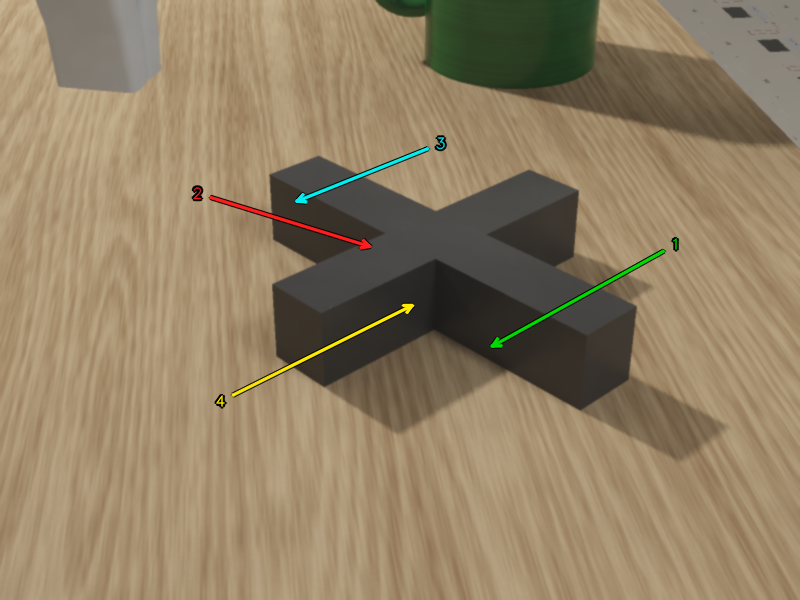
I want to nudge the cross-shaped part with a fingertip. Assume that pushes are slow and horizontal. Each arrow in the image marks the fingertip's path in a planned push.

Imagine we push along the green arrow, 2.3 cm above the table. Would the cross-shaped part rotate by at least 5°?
Yes
